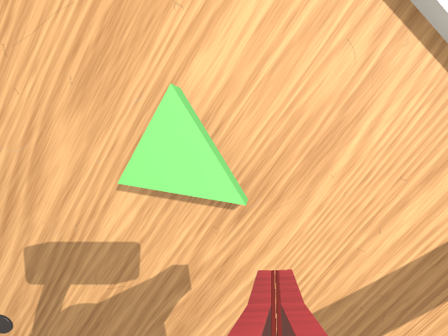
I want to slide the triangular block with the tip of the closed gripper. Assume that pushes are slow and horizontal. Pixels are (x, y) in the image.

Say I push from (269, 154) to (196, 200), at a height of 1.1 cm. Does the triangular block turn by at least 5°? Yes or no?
Yes
